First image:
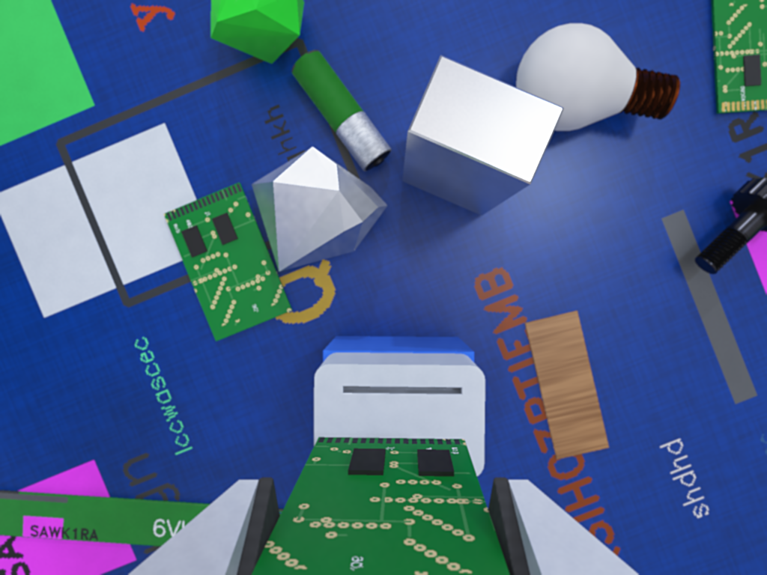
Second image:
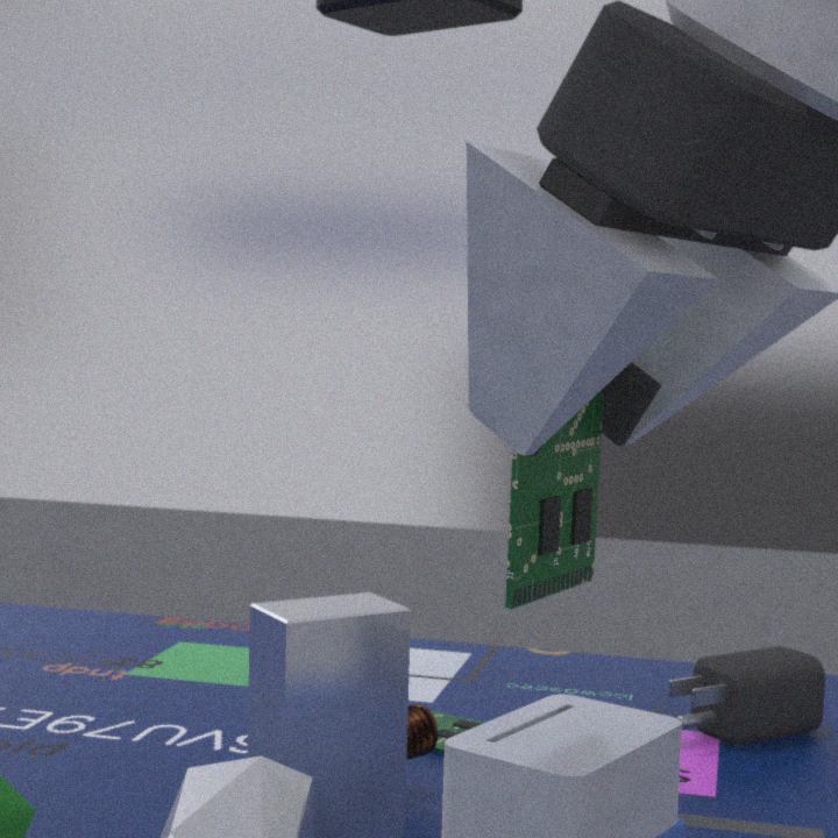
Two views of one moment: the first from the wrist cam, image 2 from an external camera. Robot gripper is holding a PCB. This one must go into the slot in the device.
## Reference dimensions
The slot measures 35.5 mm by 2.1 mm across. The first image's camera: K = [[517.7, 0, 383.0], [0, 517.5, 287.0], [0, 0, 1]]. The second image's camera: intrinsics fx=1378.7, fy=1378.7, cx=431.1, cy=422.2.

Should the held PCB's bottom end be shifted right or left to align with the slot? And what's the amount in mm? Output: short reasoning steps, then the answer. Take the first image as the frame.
Tip at x=391, y=440, slot at x=402, y=390
Gap along the axis ≈ 30.4 mm
Pushed straight in, it lands at x=391, y=408
Its miss has a component of 11.0 px left
Scale that way ≈ 3.35 px/mm
Offset = 11.0 / 3.35 = 3.3 mm
=> Right, 3.3 mm

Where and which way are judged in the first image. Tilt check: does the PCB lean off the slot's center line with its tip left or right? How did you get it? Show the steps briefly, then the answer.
Tip at x=391, y=440
50 mm back along its center line: x=381, y=562
If it were straight, that would be at x=391, y=552
The difference has a component of 9.1 px left
At about 6.95 px/mm, that's 9.1 / 6.95 = 1.3 mm
Its rear end leans asin(1.3 / 50) = 1° that way, so its tip points right
=> Right

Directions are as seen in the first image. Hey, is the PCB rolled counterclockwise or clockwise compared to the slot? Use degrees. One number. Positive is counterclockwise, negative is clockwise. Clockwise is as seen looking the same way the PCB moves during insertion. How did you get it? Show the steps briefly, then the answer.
Across its tip, its midline runs from x=318, y=439 to x=464, y=441
Matched to the slot, that would run from x=318, y=439 to x=464, y=442
So it's rolled about 0°
=> 0

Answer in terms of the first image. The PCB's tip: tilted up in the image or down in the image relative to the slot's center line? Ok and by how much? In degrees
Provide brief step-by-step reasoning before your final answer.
Tip at x=391, y=440
50 mm back along its center line: x=381, y=562
If it were straight, that would be at x=391, y=552
The difference has a component of 9.4 px down in the image
At about 6.85 px/mm, that's 9.4 / 6.85 = 1.4 mm
Its rear end leans asin(1.4 / 50) = 2° that way, so its tip points up in the image
=> Up, 2°

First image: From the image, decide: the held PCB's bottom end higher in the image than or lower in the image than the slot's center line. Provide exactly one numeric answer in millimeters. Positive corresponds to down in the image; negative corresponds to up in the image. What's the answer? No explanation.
5.3

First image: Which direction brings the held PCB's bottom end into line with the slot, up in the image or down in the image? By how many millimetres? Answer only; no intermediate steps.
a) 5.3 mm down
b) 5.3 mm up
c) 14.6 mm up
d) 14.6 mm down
b
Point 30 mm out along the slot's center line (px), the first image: x=404, y=418
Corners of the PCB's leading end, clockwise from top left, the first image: x=318, y=436, x=464, y=438, x=464, y=445, x=318, y=443
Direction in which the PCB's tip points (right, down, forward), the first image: [0.04, -0.05, 1.00]
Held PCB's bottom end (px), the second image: x=551, y=593
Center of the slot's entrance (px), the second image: x=532, y=722
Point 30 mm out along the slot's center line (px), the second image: x=537, y=589
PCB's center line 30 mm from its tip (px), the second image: x=558, y=457
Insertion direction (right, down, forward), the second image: [-0.03, 1.00, 0.09]
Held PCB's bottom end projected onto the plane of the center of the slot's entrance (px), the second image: x=545, y=730

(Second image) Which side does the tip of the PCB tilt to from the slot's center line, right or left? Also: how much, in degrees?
Left, 1°
